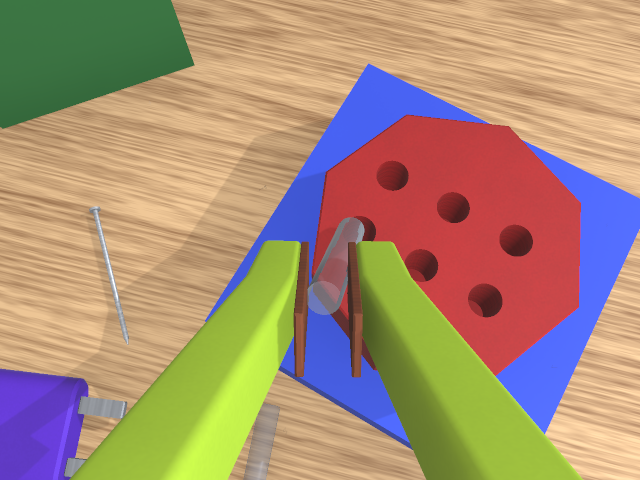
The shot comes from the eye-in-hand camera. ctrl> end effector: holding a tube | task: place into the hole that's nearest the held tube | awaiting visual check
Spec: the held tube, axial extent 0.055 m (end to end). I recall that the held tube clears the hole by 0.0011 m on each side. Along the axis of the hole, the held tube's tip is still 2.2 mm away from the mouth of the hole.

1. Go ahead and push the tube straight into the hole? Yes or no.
No. Tilt the tube's top 4 degrees right and 35 degrees away from the camera, pivoting on its leading end. Shift the tube 2.5 mm right. Then guide it straight in.
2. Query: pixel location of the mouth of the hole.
(359, 231)
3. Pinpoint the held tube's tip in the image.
(351, 229)
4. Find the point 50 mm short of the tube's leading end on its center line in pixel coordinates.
(326, 289)
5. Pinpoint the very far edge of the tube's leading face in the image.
(352, 217)
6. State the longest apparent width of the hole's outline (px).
33 px
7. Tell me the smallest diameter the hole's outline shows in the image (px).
31 px
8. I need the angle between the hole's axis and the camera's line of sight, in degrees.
18 degrees
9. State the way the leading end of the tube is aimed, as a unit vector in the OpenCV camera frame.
[0.16, -0.29, 0.94]
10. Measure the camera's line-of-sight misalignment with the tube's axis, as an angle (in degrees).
17 degrees
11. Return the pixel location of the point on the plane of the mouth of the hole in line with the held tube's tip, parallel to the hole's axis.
(351, 231)
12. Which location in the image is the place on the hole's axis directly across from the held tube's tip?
(359, 229)
